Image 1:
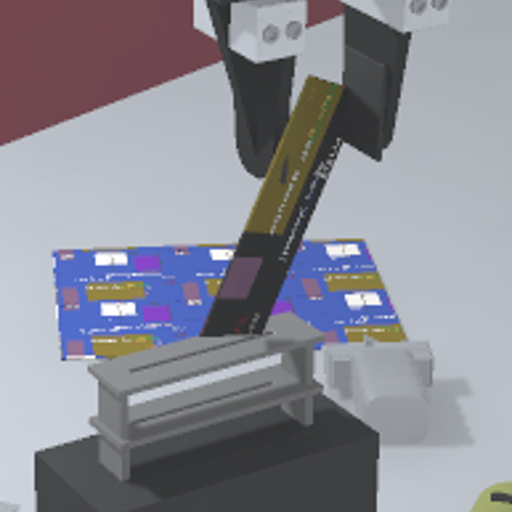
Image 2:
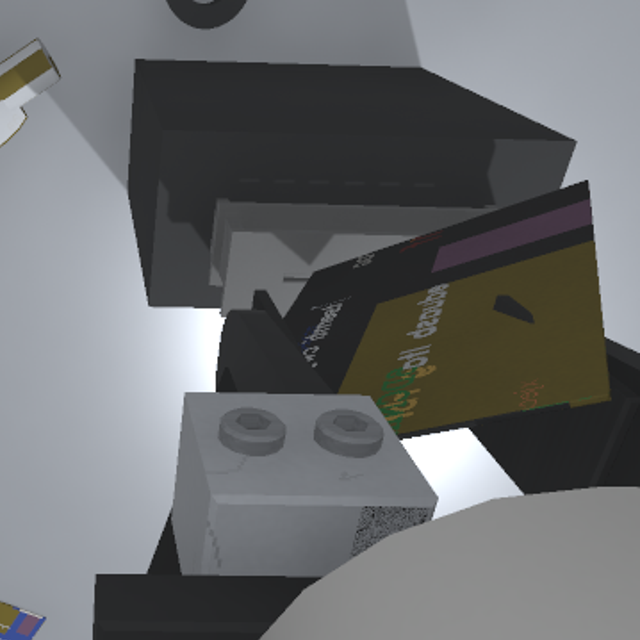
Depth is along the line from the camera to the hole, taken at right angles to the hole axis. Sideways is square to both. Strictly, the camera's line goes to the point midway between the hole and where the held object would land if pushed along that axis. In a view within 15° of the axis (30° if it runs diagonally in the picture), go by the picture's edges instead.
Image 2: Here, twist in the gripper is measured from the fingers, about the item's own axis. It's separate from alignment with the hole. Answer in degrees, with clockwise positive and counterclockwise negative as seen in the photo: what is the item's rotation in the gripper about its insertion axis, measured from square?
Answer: -32°
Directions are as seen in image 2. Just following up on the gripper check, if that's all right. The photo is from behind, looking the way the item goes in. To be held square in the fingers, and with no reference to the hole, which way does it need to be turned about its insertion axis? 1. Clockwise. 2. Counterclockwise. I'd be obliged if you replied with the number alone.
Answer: 1
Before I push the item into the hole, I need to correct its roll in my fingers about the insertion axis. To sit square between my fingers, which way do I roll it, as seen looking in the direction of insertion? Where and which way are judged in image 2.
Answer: Clockwise
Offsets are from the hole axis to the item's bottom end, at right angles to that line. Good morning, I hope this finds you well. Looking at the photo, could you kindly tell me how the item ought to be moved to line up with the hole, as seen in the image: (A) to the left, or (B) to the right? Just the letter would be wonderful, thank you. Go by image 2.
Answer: A
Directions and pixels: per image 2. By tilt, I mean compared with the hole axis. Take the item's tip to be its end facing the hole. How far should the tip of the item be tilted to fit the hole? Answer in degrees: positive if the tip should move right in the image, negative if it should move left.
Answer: -18°
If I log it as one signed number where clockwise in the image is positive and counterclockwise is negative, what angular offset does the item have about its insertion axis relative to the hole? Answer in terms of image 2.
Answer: -32°
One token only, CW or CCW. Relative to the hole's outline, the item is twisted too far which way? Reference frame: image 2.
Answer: CCW
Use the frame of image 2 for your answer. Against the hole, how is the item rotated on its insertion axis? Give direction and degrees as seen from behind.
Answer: Anticlockwise 32°
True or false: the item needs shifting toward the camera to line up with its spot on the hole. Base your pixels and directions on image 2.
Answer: False
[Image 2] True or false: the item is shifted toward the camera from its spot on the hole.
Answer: True
